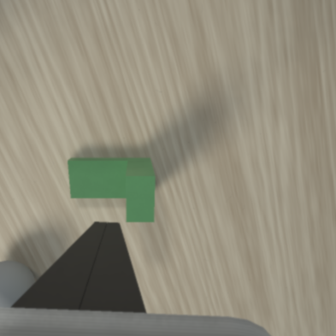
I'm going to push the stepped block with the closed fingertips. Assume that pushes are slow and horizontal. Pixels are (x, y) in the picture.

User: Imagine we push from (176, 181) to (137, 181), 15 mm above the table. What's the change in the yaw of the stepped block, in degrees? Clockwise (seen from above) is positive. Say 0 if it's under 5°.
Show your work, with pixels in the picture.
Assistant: In the picture, it goes mostly left.
The center of mass is at (125, 183).
The push's line passes through the center of mass.
Pushing left, through the center of mass, slides it with almost no turn.
Answer: 0
